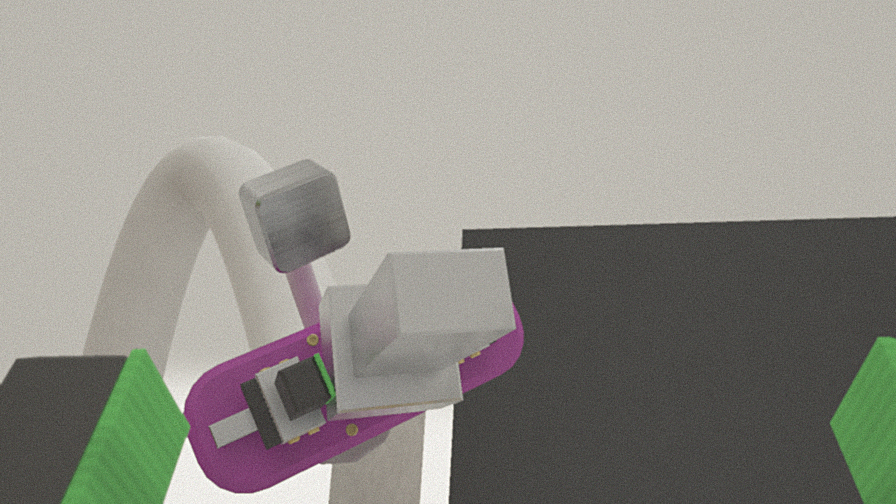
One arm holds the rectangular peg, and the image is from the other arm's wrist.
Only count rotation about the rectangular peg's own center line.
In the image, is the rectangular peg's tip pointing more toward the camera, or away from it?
Toward
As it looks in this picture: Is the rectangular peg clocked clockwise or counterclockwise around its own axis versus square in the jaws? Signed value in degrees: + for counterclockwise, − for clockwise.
-19
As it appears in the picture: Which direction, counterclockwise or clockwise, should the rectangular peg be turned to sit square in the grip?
Counterclockwise
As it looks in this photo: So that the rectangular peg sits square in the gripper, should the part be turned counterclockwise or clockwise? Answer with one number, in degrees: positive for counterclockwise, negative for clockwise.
19
